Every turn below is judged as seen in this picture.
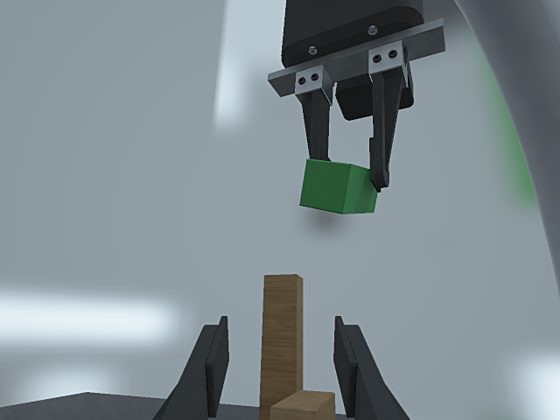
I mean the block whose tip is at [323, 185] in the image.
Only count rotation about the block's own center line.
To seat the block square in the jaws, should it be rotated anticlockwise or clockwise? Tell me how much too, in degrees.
16° anticlockwise
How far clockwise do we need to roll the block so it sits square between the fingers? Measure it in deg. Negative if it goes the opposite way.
-16
